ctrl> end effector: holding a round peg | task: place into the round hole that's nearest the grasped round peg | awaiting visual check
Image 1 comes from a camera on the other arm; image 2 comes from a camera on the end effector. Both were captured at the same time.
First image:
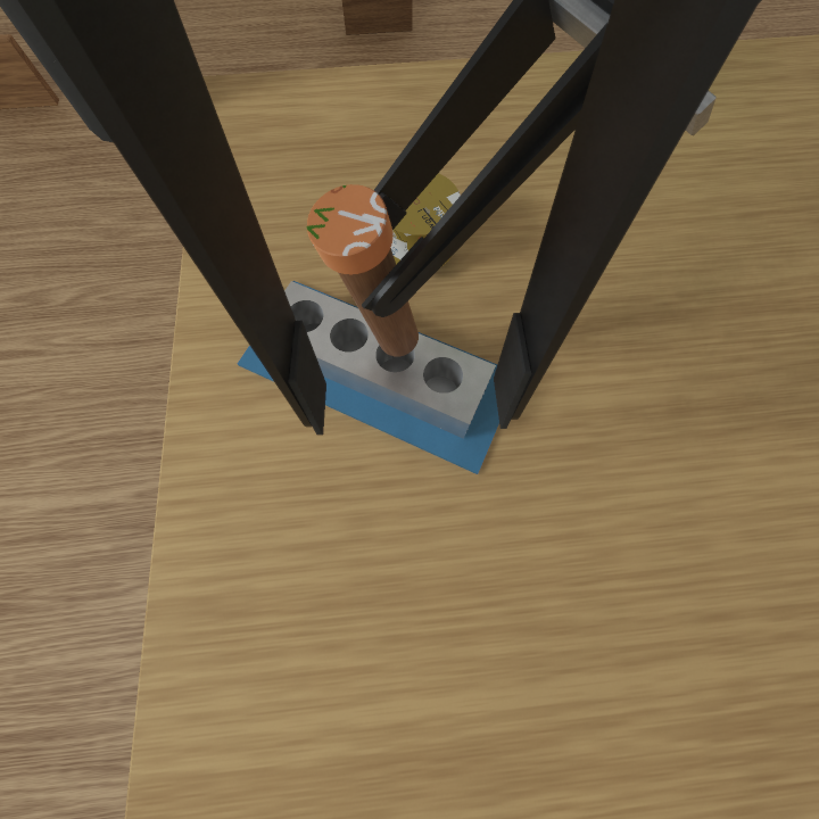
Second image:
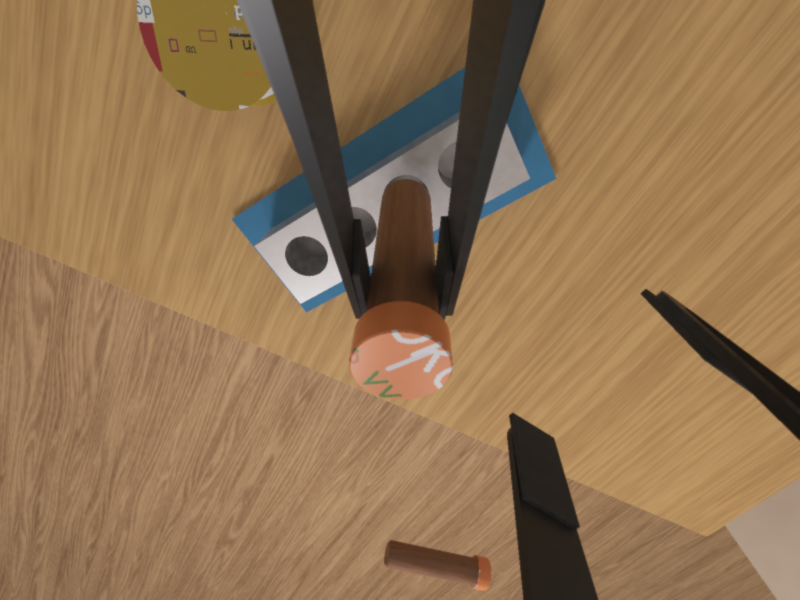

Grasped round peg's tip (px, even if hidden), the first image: x=399, y=338

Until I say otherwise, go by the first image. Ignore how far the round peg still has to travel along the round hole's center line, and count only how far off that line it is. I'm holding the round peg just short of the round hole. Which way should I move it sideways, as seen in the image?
Left.
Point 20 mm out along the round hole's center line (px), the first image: x=394, y=338
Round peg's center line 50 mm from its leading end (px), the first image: x=380, y=297
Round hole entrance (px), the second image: x=406, y=198
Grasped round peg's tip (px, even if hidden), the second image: x=406, y=201
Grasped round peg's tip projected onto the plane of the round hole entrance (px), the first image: x=399, y=352
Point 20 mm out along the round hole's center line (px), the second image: x=405, y=209

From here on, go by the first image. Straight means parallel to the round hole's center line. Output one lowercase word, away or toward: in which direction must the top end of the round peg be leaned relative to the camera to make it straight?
away

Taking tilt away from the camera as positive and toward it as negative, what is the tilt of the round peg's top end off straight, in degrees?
-5.7°

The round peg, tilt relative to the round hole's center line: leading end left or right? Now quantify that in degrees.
Right, 9.2°

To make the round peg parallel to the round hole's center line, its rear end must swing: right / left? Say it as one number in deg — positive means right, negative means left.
+9.2
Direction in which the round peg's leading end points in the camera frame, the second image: [0.02, -0.64, 0.77]
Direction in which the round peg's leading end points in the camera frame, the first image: [0.15, 0.24, 0.96]
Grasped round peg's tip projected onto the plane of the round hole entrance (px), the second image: x=406, y=192
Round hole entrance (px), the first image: x=395, y=354
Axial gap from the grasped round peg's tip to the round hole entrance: 17 mm
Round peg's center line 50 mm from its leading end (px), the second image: x=404, y=258

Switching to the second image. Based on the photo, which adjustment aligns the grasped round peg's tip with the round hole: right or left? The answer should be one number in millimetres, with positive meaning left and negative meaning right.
0
